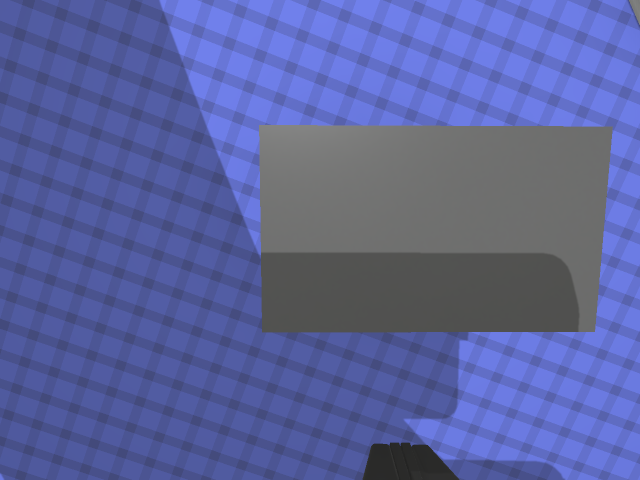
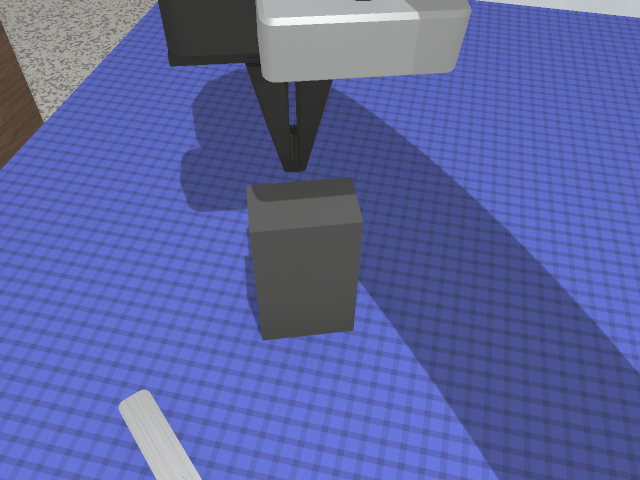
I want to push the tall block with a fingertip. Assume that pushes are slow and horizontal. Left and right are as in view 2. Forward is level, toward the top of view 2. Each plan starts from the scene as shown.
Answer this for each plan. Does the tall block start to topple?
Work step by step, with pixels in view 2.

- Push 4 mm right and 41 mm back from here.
Center of mass: (304, 264)
Path: (294, 166) to (301, 224)
The push is 64 mm up, and the edge of the base is 15 mm past the center of mass.
Tipping takes table friction over about 0.2, and most tables have more.
Answer: Yes.

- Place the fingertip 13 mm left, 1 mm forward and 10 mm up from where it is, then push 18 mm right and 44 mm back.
Center of mass: (304, 264)
Path: (267, 149) to (300, 211)
The push is 74 mm up, and the edge of the base is 15 mm past the center of mass.
Tipping takes table friction over about 0.2, and most tables have more.
Answer: Yes.
